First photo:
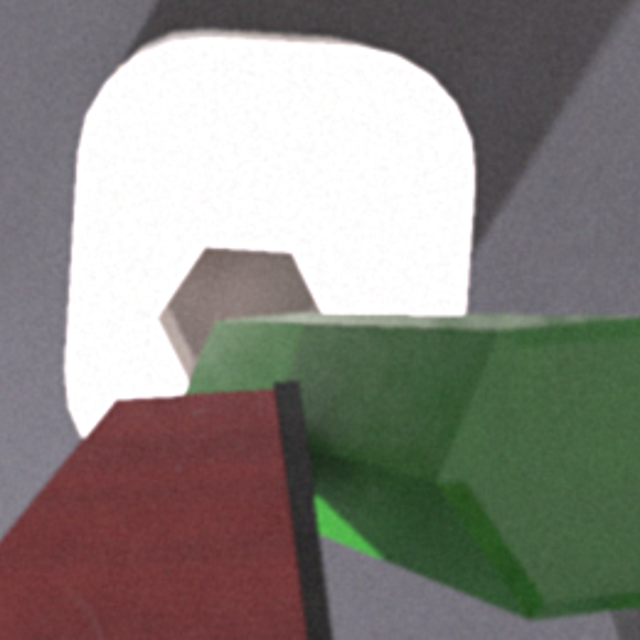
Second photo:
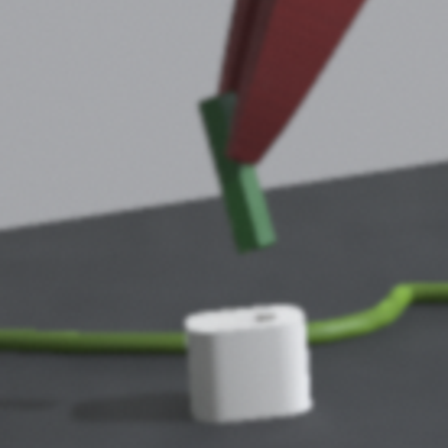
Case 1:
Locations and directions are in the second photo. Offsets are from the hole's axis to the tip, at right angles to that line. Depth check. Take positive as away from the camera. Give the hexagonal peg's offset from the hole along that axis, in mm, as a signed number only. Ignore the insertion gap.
+0.9
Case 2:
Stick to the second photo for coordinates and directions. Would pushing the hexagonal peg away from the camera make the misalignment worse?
Yes
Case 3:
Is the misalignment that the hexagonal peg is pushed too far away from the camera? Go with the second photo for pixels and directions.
Yes
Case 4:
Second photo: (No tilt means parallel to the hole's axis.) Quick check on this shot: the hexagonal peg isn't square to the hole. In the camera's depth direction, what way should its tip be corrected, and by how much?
Away from the camera, 11°
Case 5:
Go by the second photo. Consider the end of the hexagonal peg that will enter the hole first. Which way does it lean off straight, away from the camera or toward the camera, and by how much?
Toward the camera, 11°
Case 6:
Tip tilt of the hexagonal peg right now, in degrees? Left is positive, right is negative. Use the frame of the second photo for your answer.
-11°
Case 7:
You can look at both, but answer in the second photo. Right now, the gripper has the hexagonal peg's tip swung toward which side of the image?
Right
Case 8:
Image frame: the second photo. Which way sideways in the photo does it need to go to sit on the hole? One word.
left
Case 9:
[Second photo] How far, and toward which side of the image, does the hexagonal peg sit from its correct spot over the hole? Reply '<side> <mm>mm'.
right 0.9mm
